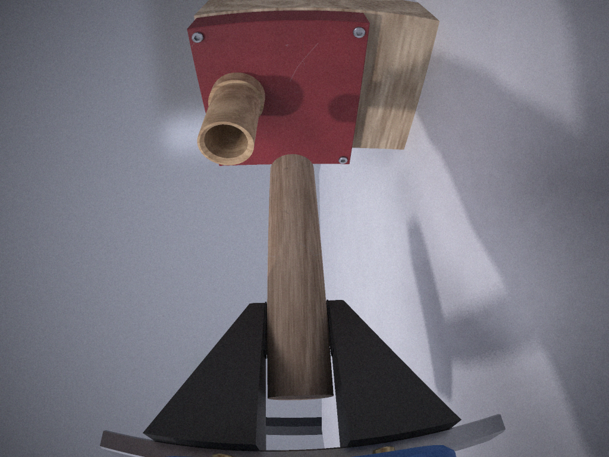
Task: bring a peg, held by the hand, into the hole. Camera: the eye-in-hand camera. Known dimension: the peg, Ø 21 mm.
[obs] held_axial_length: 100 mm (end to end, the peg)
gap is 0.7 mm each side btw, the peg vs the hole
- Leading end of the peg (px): (292,170)
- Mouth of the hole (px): (225,144)
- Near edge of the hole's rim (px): (225,127)
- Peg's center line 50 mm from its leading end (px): (295,262)
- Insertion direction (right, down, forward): [-0.02, -0.83, 0.56]
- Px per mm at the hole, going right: 2.0
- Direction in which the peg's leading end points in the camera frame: [-0.05, -0.81, 0.58]
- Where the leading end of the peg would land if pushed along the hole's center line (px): (292,154)
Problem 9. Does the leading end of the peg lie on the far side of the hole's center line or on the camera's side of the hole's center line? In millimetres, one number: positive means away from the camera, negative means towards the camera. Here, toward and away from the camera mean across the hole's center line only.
1
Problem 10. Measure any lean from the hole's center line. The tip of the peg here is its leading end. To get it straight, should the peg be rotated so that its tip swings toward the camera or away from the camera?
Toward the camera
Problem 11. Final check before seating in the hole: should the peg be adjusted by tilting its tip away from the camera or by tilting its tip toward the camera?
It should be adjusted by tilting its tip 2° toward the camera.
